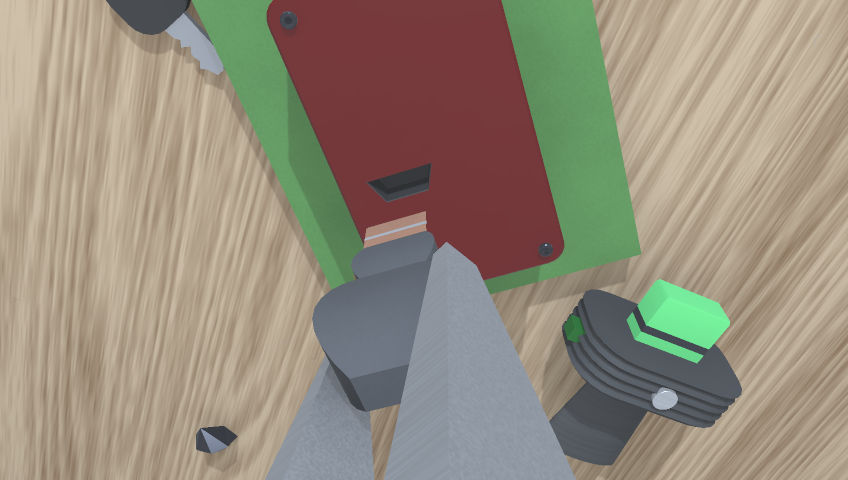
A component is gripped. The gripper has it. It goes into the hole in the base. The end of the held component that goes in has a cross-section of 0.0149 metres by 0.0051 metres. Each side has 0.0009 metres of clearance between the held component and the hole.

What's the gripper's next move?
It's lined up and straight, so guide it straight in.
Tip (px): [399, 228]
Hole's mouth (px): [403, 184]
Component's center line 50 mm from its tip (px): [391, 368]
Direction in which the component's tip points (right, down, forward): [0.00, -0.52, 0.85]
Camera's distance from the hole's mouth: 18.4 cm
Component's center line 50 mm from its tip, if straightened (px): [391, 368]
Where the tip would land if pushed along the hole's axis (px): [402, 186]
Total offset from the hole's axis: 1 mm
